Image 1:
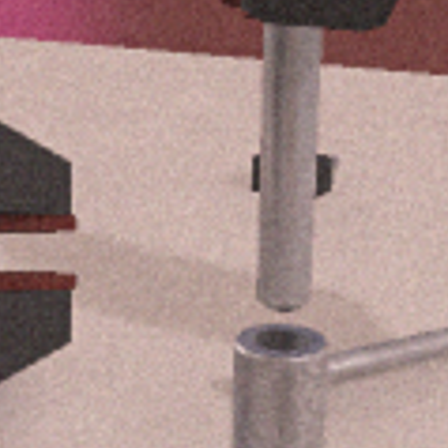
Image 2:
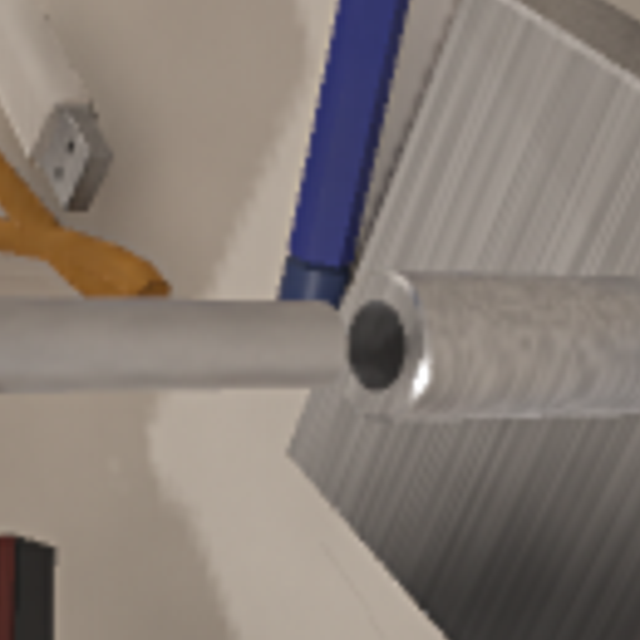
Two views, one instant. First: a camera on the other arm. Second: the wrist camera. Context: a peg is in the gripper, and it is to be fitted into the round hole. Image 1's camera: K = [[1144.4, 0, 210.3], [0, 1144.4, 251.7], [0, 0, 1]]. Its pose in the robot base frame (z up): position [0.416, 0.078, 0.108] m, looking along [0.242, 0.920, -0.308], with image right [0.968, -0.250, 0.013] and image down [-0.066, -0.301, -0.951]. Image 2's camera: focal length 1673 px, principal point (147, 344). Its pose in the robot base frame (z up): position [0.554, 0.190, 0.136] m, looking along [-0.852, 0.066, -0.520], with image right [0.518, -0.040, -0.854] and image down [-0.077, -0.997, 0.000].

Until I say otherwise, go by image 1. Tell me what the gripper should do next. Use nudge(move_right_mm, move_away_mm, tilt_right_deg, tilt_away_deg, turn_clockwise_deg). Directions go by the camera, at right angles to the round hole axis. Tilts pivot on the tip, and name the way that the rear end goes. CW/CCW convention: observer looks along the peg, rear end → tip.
nudge(-0.1, -0.1, 0, 0, 0)
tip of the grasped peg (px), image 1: (283, 305)
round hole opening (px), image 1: (281, 340)
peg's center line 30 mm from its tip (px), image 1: (292, 48)
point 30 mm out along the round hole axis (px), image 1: (290, 88)
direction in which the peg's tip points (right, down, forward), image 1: [-0.01, 0.95, 0.31]
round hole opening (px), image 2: (375, 345)
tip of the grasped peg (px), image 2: (330, 345)
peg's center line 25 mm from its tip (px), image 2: (26, 344)
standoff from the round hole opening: 4.4 mm
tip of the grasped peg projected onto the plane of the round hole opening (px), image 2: (376, 345)
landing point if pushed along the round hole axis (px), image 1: (282, 339)
